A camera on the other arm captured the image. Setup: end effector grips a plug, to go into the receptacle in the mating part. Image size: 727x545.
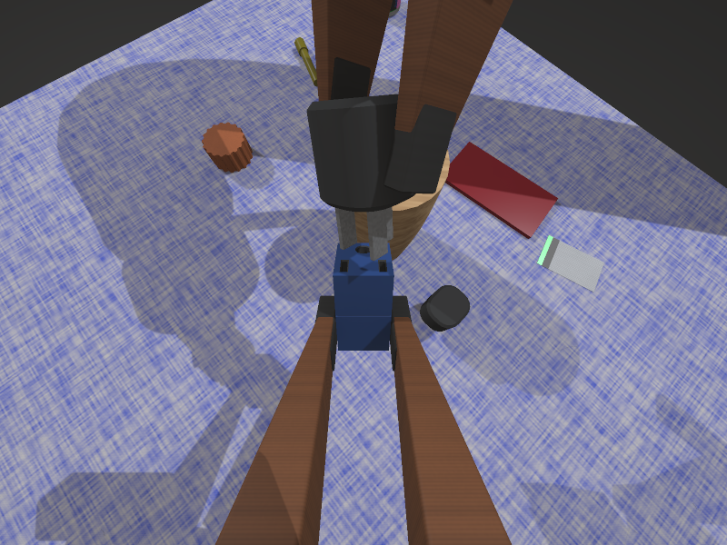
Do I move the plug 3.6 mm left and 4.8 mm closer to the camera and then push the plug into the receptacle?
No. That move goes the wrong way. Swing the plug's rear end 5° right and 3° closer to the camera, pivoting on its leading end. Turn it 42° counterclockwise, as seen from its rear end. Move the plug 3.6 mm left and 4.8 mm farther from the camera. Then slide it straight in.
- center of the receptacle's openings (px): [363, 257]
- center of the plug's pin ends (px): [374, 245]
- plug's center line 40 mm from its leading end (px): [364, 100]
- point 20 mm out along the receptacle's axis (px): [363, 202]
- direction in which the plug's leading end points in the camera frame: [0.08, 0.85, 0.51]
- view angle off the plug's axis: 64°

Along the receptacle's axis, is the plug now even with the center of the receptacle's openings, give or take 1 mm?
no
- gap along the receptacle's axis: 7.6 mm
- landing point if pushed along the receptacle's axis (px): [373, 265]
